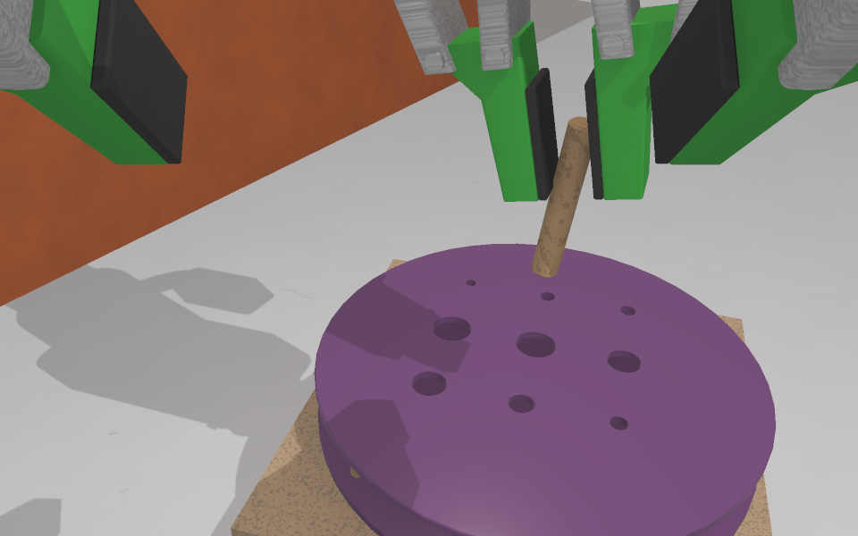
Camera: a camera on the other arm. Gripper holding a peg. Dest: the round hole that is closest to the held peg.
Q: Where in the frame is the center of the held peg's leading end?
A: (544, 270)
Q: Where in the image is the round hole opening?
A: (521, 402)
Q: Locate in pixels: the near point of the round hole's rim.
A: (520, 411)
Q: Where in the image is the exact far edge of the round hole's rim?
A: (522, 393)
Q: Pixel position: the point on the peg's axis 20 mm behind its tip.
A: (560, 212)
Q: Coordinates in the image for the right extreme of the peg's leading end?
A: (554, 273)
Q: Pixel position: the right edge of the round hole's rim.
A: (534, 404)
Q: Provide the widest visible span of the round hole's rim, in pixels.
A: 26 px
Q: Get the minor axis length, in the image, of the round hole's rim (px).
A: 18 px
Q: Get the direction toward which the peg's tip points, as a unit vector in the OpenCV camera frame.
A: [-0.12, 0.79, 0.60]
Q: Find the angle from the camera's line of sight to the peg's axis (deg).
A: 54°
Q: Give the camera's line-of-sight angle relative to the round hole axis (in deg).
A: 47°
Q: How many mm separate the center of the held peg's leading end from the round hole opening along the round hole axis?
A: 55.3 mm
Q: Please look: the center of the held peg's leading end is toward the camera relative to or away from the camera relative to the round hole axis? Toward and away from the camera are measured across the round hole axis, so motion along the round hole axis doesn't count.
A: Toward
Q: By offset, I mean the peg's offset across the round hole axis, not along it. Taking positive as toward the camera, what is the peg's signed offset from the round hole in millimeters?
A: +3.9 mm
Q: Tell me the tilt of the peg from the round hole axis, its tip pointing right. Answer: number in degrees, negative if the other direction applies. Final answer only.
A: -6
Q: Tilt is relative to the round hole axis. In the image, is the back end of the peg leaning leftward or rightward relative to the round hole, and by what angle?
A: Rightward, 6°
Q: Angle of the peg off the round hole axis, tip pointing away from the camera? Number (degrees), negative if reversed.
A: 3
